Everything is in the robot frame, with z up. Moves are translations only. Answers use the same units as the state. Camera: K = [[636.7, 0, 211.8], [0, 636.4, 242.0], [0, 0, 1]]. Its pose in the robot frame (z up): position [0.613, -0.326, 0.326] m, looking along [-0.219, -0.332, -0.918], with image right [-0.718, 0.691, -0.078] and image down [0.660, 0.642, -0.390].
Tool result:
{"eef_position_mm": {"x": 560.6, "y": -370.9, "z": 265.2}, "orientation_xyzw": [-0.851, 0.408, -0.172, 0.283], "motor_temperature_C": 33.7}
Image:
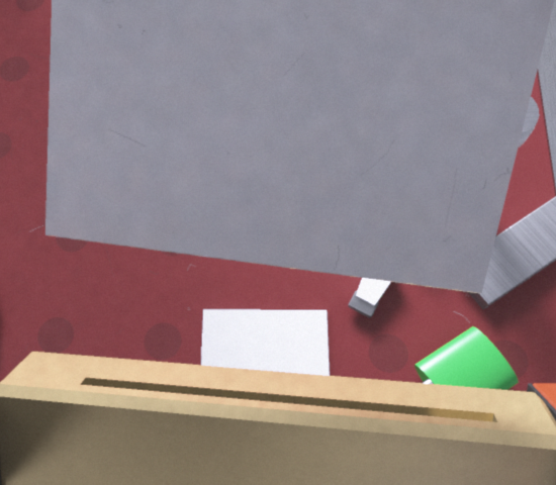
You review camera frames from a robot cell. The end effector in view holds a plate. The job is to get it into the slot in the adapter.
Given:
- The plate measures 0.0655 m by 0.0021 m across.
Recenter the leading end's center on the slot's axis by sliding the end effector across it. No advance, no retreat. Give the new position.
{"x": 558.2, "y": -368.4, "z": 265.1}
